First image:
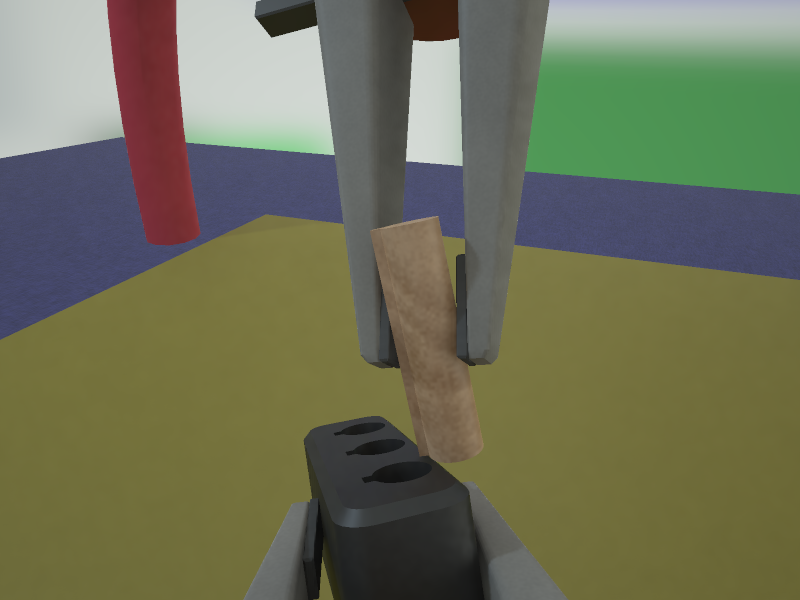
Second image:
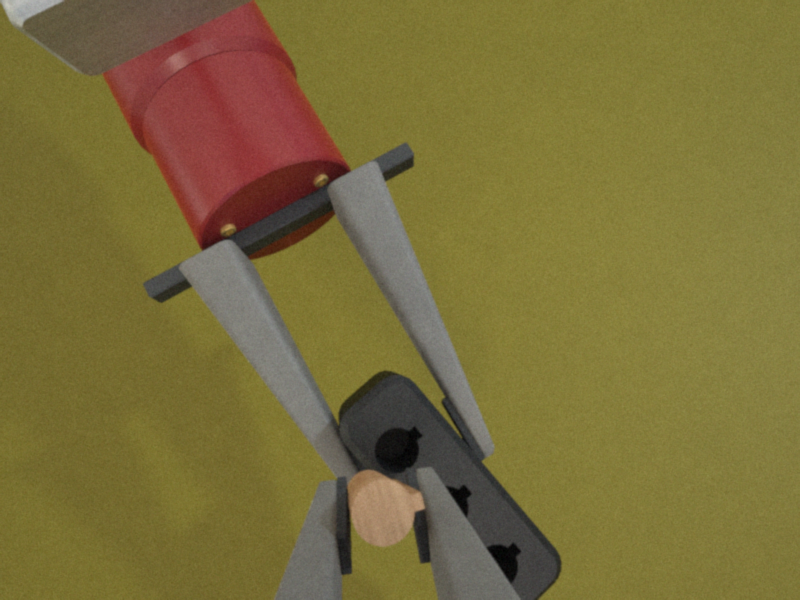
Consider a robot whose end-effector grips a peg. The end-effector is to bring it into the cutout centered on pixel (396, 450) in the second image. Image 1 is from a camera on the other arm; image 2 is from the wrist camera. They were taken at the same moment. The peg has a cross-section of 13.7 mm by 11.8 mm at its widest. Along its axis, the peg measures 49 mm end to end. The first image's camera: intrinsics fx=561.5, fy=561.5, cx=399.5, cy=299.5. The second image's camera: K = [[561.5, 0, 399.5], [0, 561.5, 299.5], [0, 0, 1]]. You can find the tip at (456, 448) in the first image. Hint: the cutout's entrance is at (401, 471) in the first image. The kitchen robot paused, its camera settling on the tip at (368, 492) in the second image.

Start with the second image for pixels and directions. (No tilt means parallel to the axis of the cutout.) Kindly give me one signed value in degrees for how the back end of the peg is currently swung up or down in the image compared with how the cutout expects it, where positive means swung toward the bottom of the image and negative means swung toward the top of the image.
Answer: -10°
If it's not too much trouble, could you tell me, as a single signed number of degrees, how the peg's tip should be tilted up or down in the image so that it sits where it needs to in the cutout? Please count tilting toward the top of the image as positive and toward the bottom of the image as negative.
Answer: +10°
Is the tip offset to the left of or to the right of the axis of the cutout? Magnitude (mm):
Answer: 7.9 mm left
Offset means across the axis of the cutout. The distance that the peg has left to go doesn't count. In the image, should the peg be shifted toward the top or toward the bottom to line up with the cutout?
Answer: Toward the top
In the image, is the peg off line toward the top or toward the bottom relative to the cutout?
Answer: Toward the bottom
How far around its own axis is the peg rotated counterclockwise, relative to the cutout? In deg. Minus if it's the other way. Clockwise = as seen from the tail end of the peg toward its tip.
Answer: -26
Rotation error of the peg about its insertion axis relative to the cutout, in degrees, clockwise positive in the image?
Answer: +26
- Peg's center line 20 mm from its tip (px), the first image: (437, 360)
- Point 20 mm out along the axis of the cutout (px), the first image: (387, 373)
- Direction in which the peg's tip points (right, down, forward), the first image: [0.21, 0.96, 0.18]
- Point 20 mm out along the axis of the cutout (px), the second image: (406, 465)
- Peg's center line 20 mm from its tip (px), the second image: (373, 499)
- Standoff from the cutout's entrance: 1.2 mm
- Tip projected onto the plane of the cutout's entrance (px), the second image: (368, 491)
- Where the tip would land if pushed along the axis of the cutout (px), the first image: (456, 454)
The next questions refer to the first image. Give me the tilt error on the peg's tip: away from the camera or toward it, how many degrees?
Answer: Away from the camera, 9°
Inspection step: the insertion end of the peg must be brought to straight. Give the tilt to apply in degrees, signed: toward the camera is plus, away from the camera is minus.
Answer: 9°
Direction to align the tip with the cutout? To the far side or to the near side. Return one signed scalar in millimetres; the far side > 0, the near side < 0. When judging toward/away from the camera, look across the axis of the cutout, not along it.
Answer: -6.3
